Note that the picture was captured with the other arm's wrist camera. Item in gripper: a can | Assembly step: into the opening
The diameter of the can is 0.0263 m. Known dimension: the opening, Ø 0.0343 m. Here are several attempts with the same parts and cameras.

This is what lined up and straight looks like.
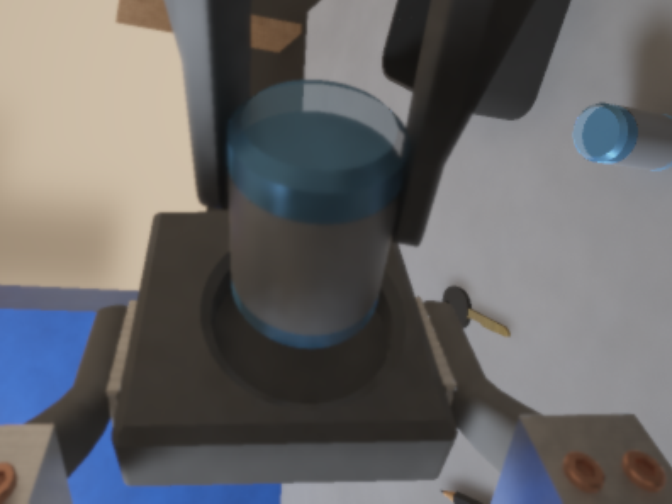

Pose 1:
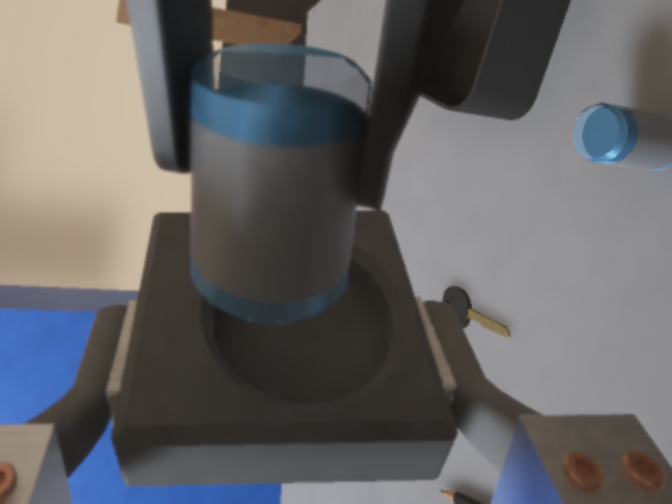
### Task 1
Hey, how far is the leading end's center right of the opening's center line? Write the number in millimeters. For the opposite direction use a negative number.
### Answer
-6.3
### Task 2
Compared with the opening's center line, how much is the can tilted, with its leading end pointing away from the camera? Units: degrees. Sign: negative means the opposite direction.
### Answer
-14

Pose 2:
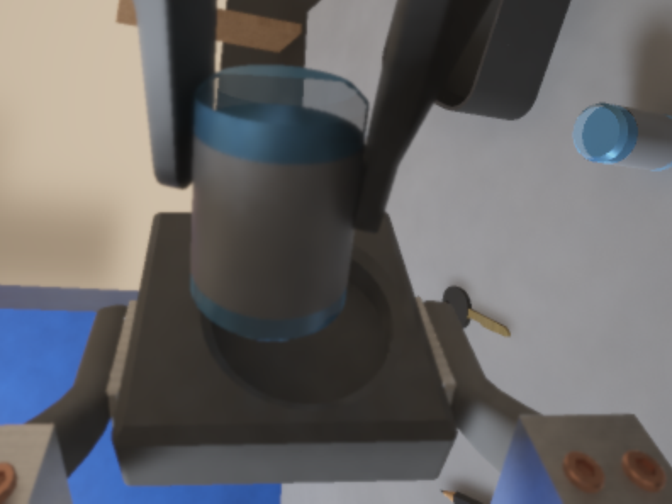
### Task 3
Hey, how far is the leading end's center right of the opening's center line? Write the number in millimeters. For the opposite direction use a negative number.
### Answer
-6.3
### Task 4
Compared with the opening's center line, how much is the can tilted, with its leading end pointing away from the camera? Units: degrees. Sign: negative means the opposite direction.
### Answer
-16

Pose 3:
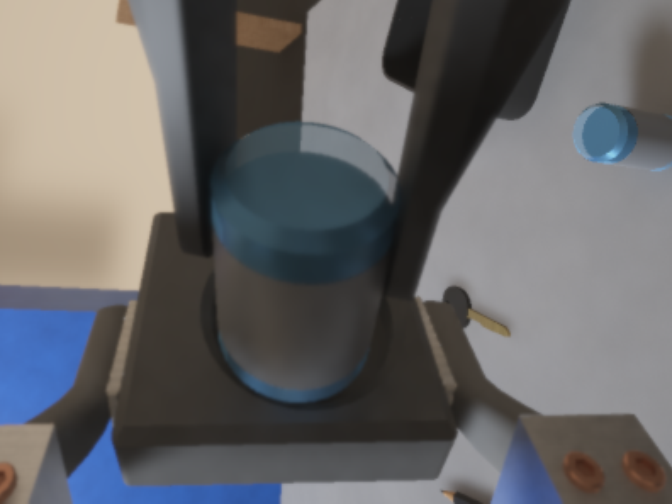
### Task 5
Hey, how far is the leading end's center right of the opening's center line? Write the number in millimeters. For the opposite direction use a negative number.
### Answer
-1.2
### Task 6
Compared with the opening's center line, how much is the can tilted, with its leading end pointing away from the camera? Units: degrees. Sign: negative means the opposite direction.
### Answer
0

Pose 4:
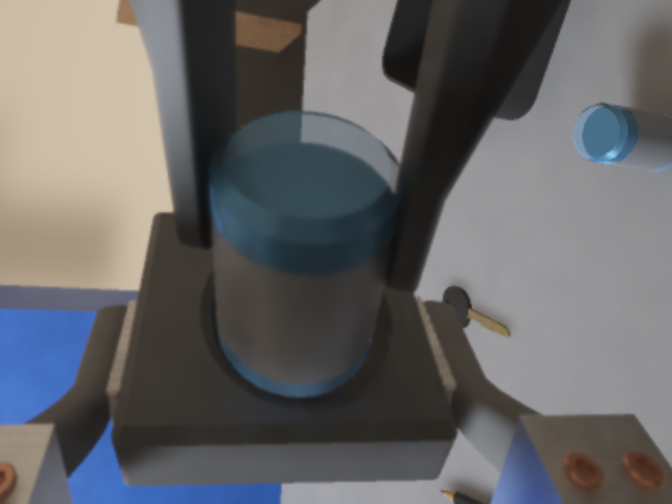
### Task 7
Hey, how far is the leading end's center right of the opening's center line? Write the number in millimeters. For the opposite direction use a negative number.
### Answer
-1.2
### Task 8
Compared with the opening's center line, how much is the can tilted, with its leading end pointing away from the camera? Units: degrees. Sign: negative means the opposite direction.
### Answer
0

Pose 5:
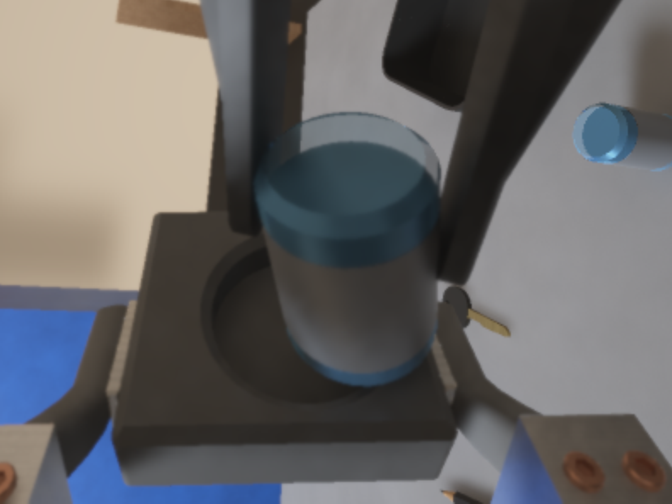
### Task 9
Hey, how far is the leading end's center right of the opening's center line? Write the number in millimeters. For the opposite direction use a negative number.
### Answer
10.6

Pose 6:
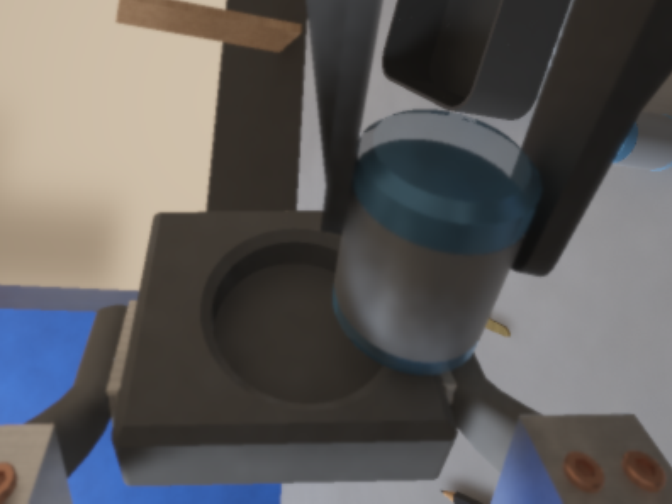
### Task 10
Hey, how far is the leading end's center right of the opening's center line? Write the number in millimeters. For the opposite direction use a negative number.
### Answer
18.2
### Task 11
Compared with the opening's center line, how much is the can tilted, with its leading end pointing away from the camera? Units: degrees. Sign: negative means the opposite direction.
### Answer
-2

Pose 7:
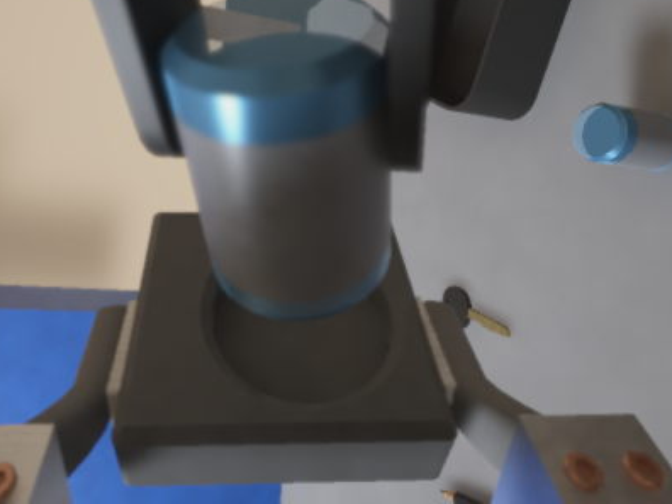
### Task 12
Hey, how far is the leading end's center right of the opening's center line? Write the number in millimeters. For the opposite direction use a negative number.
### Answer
-1.0
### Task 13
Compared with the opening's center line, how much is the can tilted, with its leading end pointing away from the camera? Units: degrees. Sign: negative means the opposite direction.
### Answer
0
